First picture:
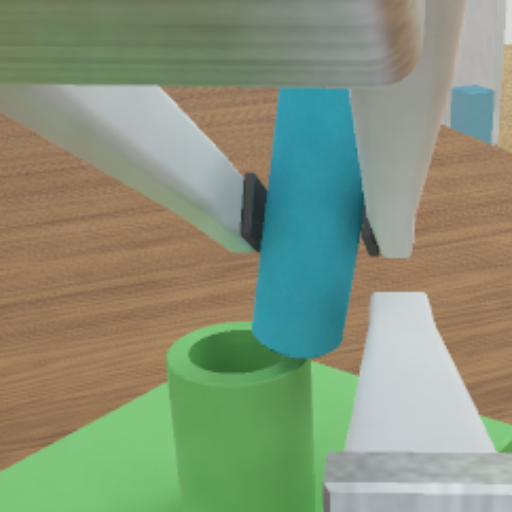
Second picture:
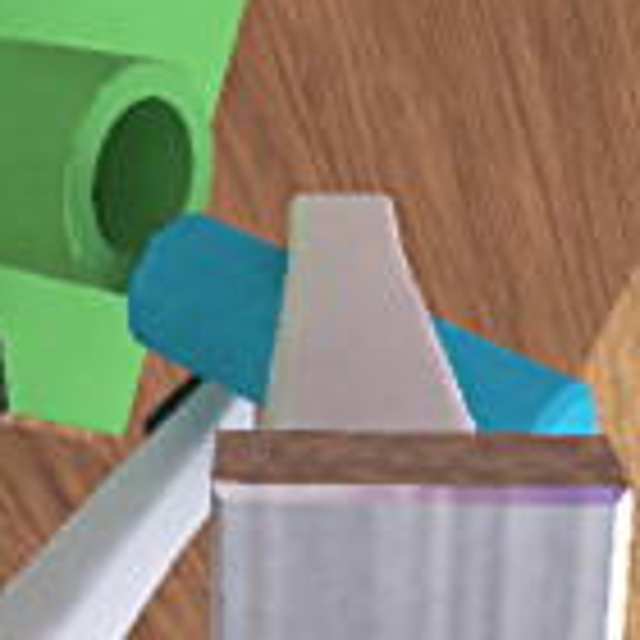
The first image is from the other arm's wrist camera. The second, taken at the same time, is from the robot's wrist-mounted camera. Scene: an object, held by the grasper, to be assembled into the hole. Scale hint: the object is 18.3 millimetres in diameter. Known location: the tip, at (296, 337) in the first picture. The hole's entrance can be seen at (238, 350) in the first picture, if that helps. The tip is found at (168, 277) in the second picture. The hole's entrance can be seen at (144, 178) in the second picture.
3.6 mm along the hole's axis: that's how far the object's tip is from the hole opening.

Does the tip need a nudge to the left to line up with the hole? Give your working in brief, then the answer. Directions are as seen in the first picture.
Tip at (296, 337), hole at (238, 350)
Gap along the axis ≈ 3.6 mm
Pushed straight in, it lands at (297, 354)
Its miss has a component of 58.4 px to the right
Scale that way ≈ 4.93 px/mm
Offset = 58.4 / 4.93 = 11.8 mm
Answer: yes
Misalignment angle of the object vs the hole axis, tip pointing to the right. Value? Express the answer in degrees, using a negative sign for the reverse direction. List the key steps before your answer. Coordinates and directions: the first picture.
Tip at (296, 337)
30 mm back along its center line: (316, 199)
If it were straight, that would be at (290, 192)
The difference has a component of 24.8 px to the right
At about 5.39 px/mm, that's 24.8 / 5.39 = 4.6 mm
Its back end leans asin(4.6 / 30) = 9° that way, so its tip points to the left
Answer: -9
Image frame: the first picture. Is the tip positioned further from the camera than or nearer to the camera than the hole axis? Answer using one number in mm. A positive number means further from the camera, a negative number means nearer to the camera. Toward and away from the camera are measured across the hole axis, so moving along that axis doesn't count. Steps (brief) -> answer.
The first picture: tip at (296, 337), hole at (238, 350)
The second picture: tip at (168, 277), hole at (144, 178)
Let g be the gap along the axis, d the offset away from the first picture's camera, and s the offset to the right in the first picture
s ≈ 11.8 mm
In the first picture it looks 1.8 mm out along the axis: 0.9 g + 0.44 d - 0.01 s = 1.8
In the second picture it looks 11.6 mm across the axis (down is positive): -0.54 d + 0.84 s = 11.6
Solving: g = 3.7 mm, d = -3.1 mm
Answer: -3.1
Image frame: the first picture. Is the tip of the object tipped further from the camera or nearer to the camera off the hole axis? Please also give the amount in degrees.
further, 6°
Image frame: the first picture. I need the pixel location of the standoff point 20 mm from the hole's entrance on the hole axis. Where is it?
(231, 258)
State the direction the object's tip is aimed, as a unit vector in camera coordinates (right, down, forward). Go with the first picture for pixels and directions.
[-0.16, 0.84, 0.51]
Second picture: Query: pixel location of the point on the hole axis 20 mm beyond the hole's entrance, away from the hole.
(279, 204)
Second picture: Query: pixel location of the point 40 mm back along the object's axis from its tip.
(436, 406)
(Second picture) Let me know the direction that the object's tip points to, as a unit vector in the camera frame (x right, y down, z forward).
[-0.78, -0.36, 0.51]
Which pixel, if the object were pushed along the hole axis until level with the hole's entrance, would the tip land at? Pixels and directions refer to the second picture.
(145, 272)
